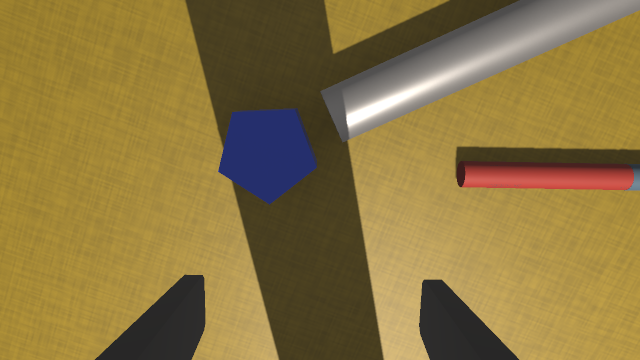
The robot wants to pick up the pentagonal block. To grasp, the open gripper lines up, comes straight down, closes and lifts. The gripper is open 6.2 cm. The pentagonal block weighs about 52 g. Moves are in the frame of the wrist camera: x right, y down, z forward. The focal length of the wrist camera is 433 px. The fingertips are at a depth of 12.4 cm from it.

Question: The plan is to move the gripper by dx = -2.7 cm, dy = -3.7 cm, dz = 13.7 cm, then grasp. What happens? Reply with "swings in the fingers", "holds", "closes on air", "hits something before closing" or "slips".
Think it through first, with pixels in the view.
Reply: Open fingertips: (220, 176) and (323, 178)
Their height above the table: 0.9 cm
Way in: clear.
The fingers overlap it by 2.0 cm from their tips.
Width at the pads: 5.3 cm
Once gripped, the pads press on it about 20° from head-on.
Weight: about 52 g
Center of mass: (269, 150), 1.7 cm horizontally from the middle of where it's gripped
The pads can hold that.
Answer: holds

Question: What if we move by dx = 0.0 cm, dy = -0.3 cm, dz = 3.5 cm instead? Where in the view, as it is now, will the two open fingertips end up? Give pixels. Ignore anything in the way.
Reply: (230, 265) and (398, 268)

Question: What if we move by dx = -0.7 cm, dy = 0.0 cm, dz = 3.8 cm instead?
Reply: (212, 271) and (377, 275)

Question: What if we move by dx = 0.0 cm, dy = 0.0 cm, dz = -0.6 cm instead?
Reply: (199, 306) and (425, 310)

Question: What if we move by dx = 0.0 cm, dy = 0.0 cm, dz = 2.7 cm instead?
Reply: (226, 278) and (403, 282)

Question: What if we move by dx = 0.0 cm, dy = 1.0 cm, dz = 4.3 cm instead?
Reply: (234, 295) and (394, 298)
